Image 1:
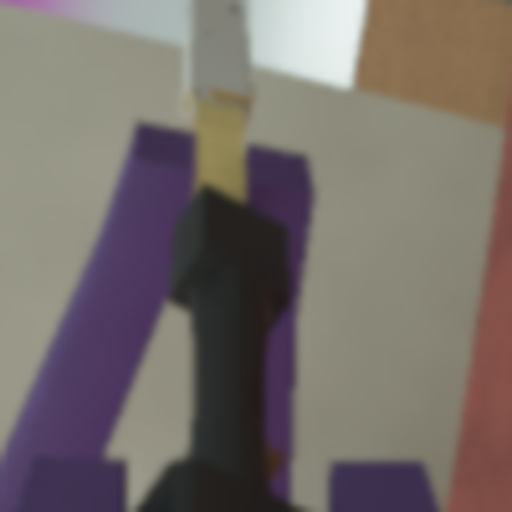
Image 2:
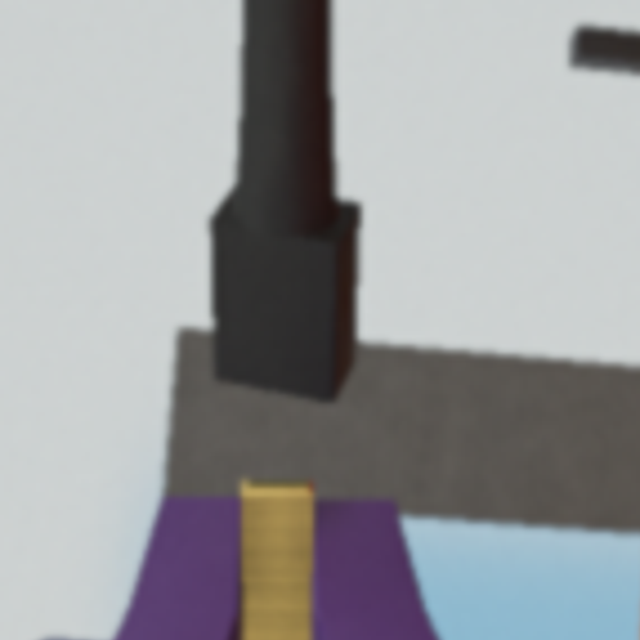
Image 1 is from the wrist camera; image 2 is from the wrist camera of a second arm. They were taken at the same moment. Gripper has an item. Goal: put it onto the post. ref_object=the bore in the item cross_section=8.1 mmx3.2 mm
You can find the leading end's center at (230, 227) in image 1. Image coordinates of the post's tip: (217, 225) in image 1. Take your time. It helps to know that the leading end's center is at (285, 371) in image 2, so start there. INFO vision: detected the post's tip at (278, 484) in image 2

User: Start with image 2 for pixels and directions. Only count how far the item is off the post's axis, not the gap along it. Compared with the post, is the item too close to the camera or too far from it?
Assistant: Too far

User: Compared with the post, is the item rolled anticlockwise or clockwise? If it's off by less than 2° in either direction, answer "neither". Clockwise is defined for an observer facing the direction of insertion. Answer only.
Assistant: Clockwise

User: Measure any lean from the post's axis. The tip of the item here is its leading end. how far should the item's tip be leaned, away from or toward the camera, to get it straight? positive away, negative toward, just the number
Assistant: -2°

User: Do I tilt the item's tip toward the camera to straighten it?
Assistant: Yes.
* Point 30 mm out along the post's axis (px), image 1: (217, 332)
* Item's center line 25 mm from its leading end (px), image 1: (229, 326)
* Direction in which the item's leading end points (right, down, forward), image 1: [0.01, -0.53, 0.85]
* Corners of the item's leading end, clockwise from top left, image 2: (238, 337), (357, 360), (334, 407), (211, 381)
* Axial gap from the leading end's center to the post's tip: 1.07 cm
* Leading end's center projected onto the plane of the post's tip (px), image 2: (284, 454)
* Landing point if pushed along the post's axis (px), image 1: (230, 193)

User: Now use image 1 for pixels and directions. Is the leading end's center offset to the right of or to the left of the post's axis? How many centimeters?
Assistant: 0.18 cm right

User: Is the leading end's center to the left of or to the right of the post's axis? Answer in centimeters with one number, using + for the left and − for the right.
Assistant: -0.18

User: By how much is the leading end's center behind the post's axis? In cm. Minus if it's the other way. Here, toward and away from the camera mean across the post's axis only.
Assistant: -0.49

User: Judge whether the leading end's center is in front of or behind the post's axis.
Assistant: In front
